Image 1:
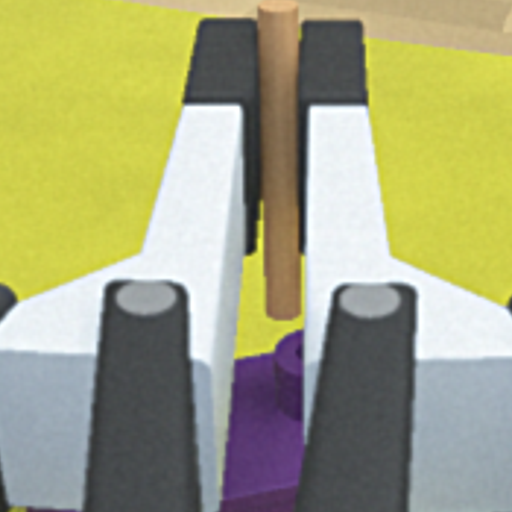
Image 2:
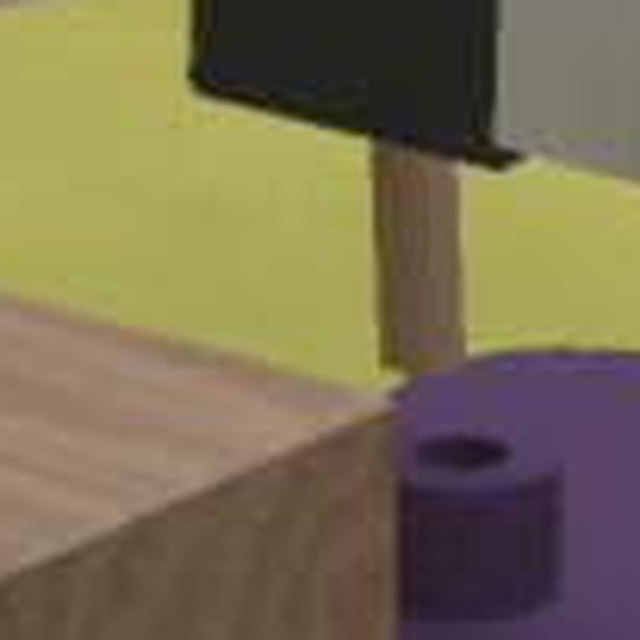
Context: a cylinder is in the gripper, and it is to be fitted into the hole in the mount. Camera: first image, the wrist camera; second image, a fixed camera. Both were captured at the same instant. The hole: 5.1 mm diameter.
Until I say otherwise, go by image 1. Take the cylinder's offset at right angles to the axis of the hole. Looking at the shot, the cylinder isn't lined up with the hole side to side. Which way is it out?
Left
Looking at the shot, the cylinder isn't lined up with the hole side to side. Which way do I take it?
Right
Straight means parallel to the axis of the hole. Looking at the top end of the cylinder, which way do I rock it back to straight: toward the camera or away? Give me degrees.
Toward the camera, 3°
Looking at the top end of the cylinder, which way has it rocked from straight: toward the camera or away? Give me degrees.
Away from the camera, 3°
